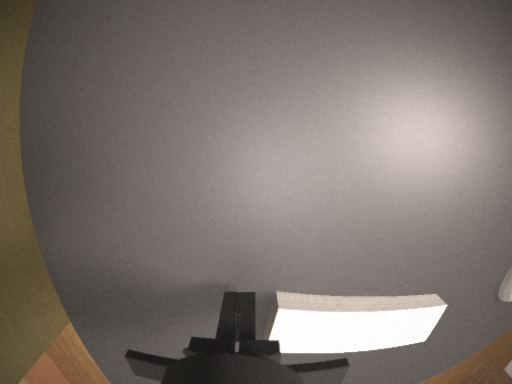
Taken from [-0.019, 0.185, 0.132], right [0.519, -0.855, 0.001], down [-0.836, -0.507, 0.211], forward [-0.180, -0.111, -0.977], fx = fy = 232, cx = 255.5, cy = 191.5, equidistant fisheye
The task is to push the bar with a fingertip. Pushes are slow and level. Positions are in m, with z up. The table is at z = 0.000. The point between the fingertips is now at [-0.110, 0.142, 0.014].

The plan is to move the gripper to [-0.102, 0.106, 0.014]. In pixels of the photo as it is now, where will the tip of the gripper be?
[292, 318]

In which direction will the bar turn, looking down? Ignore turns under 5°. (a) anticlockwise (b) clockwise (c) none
c

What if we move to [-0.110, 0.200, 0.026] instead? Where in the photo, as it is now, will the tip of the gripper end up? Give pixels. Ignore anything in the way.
[151, 272]
